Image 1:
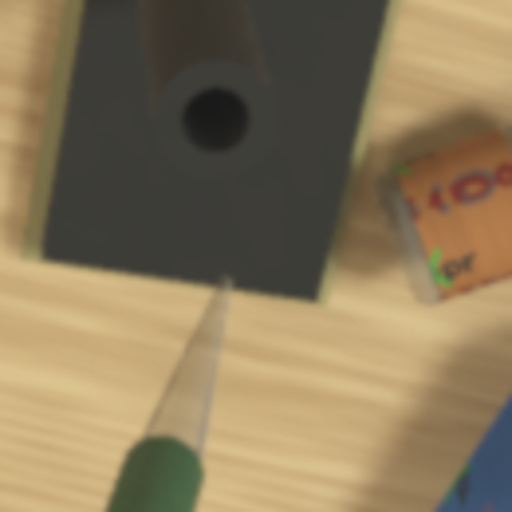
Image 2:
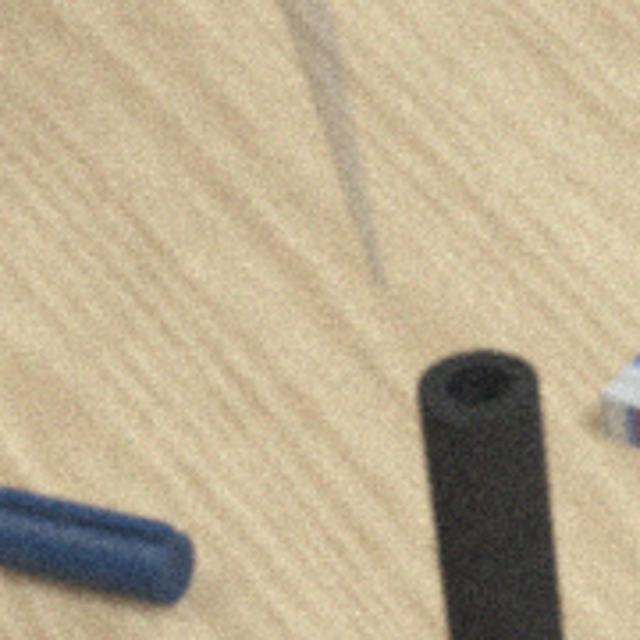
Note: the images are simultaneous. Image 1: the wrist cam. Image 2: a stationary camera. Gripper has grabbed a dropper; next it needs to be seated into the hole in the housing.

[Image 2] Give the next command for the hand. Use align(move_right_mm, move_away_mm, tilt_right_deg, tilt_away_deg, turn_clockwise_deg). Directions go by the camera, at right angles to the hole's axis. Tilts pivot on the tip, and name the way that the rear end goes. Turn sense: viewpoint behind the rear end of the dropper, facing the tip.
align(9.7, 7.5, 7, -9, 0)
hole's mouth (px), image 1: (215, 120)
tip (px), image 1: (226, 281)
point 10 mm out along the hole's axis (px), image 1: (221, 148)
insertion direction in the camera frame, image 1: [-0.03, -0.43, 0.90]
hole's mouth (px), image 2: (477, 385)
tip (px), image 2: (381, 284)
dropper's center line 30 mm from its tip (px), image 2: (314, 35)
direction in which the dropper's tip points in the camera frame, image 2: [0.18, 0.80, 0.57]
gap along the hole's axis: 20.5 mm
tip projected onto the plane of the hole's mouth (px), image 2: (400, 430)
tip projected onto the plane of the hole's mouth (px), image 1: (213, 214)
